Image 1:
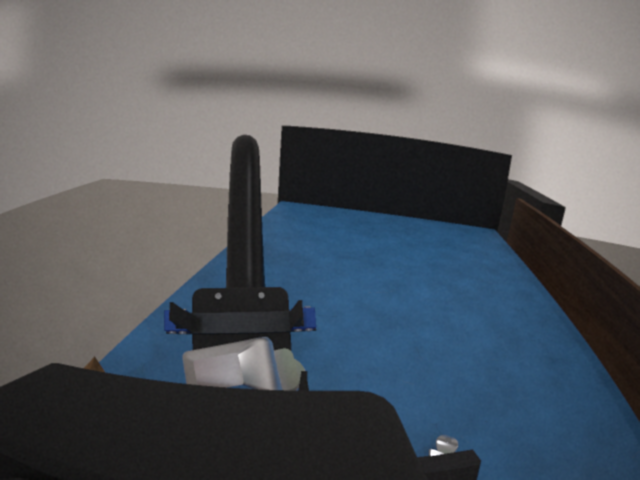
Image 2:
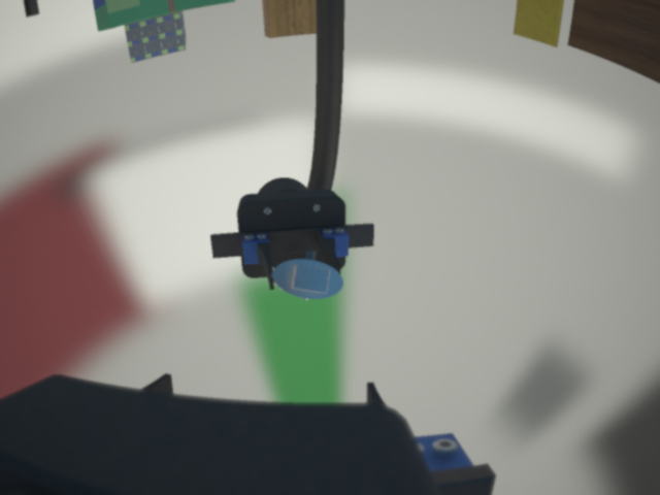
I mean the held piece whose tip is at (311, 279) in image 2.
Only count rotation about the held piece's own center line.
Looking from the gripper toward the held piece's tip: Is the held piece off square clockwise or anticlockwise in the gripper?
anticlockwise
